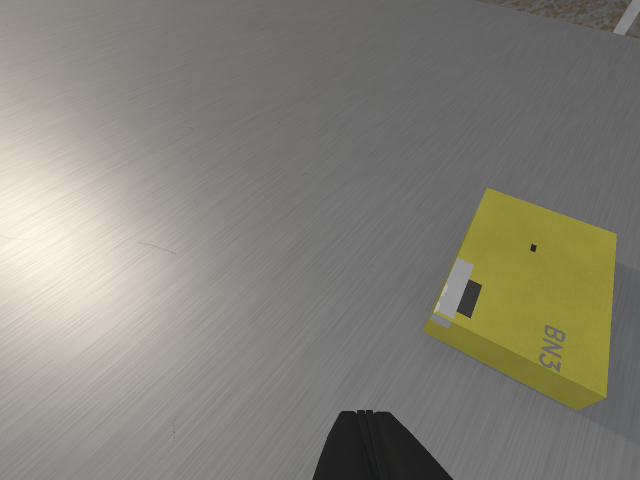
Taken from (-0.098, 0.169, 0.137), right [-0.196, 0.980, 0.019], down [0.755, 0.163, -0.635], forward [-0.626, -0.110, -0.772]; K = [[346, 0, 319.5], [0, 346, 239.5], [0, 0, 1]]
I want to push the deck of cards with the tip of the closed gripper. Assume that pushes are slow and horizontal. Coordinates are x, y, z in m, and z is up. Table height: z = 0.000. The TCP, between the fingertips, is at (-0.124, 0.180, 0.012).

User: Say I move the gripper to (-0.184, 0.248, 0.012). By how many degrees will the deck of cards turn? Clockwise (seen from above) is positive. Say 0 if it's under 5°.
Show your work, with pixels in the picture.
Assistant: The push goes from (364, 431) to (544, 305).
In the picture, it goes mostly right.
The center of mass is at (524, 280). Projected to the push's height, it's at (528, 275).
The push's line passes below the center of mass.
Pushing right, below the center of mass, turns it counterclockwise.
Answer: -19

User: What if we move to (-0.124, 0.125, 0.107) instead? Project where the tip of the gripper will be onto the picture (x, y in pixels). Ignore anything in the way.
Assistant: (23, 184)
